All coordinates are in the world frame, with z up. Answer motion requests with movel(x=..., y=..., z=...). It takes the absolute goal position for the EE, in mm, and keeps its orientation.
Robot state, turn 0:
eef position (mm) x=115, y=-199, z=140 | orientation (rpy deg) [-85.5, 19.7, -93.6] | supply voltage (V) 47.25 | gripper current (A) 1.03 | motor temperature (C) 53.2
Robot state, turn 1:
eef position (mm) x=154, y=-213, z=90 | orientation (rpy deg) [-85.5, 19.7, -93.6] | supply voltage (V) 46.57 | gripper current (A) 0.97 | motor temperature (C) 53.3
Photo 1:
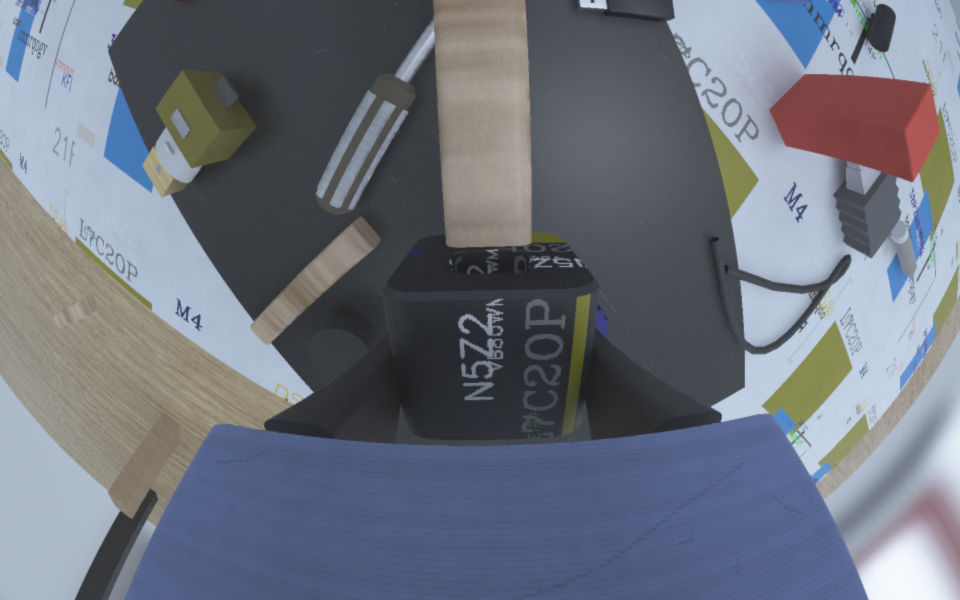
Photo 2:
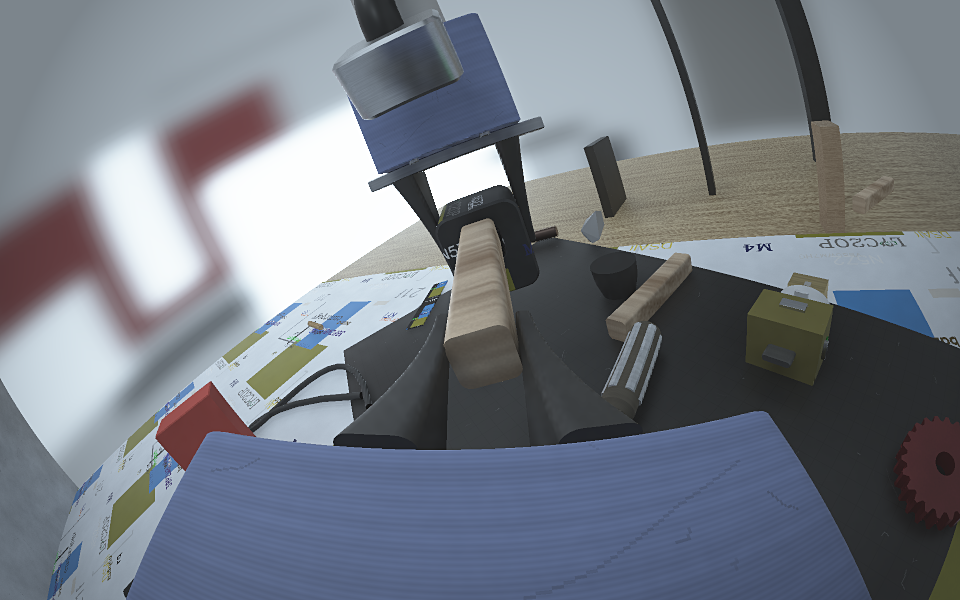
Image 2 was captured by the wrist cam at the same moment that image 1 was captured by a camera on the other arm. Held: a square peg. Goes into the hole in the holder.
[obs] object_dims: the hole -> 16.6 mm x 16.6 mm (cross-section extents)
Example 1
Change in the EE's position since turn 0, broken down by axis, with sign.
x=39, y=-14, z=-50
